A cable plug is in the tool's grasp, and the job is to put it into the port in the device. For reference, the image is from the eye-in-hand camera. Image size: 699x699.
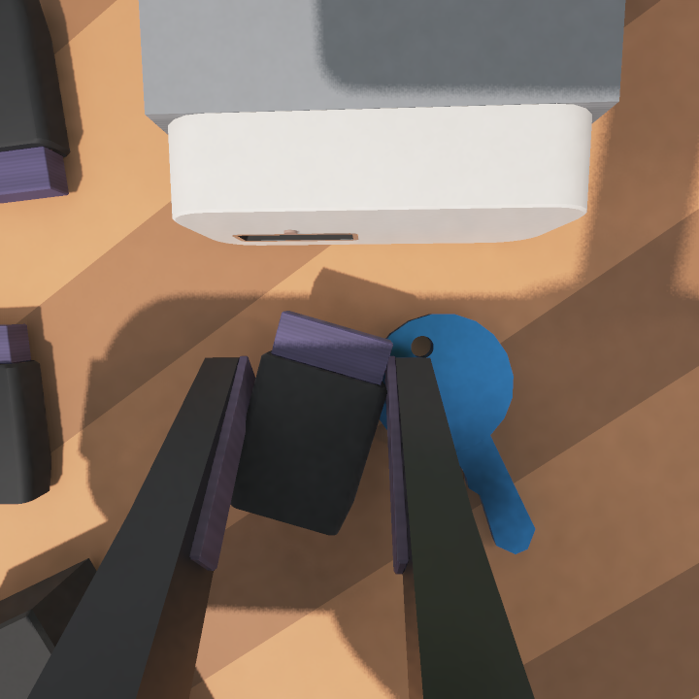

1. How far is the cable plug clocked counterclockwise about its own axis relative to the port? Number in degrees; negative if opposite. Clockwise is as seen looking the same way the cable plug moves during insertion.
-1

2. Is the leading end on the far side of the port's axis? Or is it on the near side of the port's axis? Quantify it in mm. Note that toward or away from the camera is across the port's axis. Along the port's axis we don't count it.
4 mm to the near side

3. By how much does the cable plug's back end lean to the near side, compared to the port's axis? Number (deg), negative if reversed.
-4

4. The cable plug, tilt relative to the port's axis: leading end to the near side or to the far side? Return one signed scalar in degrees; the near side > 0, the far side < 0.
4

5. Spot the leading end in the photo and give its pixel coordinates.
[338, 326]

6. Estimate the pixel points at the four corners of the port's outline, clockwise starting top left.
[236, 235], [352, 233], [353, 239], [245, 240]

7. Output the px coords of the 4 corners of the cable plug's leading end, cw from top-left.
[281, 310], [287, 309], [391, 340], [393, 343]

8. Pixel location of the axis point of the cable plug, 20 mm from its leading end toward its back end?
[306, 441]

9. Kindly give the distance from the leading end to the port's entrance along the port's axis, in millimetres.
14

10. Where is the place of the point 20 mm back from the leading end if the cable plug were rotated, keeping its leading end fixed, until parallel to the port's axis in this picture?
[339, 447]

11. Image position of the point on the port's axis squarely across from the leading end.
[298, 325]

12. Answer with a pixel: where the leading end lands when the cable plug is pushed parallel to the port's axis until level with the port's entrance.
[338, 233]
